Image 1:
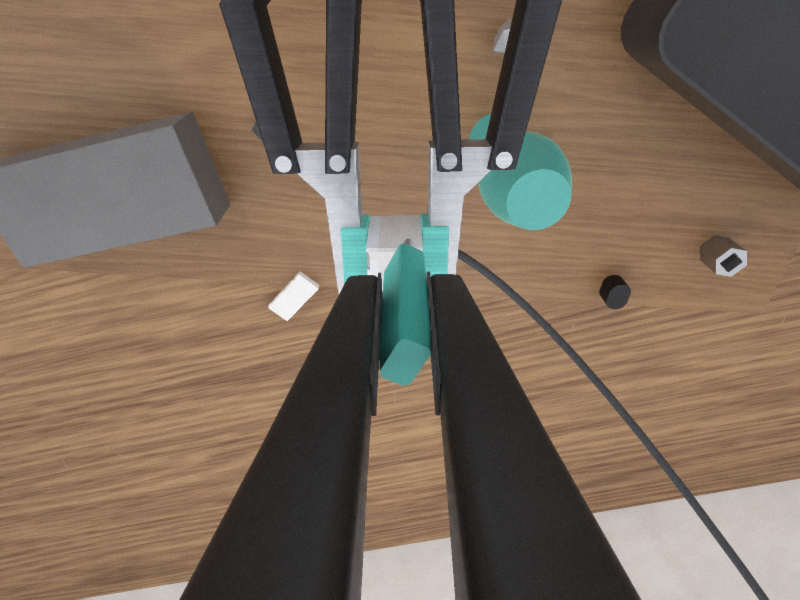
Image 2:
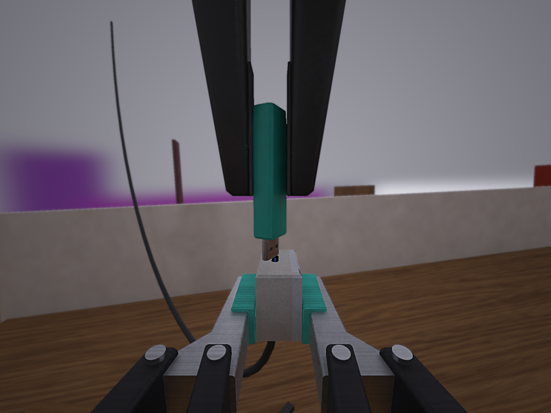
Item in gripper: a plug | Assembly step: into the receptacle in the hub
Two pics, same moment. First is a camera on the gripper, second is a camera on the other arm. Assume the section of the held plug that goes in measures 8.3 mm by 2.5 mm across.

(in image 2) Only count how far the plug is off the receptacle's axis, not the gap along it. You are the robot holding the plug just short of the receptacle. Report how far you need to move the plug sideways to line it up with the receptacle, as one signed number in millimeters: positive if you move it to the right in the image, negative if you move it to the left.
+1.6 mm
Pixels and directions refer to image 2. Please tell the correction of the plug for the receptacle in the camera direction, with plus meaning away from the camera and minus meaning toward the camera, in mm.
+20.6 mm
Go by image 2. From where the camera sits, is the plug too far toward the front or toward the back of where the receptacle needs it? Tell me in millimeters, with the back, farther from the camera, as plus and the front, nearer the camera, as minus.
-20.6 mm
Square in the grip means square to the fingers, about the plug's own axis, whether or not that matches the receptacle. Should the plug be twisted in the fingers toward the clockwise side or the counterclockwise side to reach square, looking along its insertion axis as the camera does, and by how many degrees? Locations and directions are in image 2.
the counterclockwise side, 28 degrees
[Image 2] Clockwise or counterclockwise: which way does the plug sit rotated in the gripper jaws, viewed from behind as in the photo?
Clockwise
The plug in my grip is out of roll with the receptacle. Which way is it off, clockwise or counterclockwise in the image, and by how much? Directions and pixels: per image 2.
Clockwise, by 28°.
